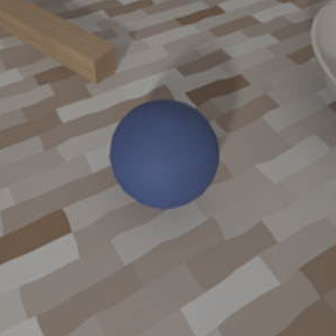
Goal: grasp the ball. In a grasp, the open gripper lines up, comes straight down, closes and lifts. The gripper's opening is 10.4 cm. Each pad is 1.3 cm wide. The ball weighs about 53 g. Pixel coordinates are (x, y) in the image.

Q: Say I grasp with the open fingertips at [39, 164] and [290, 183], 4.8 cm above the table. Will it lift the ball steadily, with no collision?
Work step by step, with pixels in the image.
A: Way in: clear.
Between the pads: nothing. They close 0.1 cm to the side of it.
Answer: No
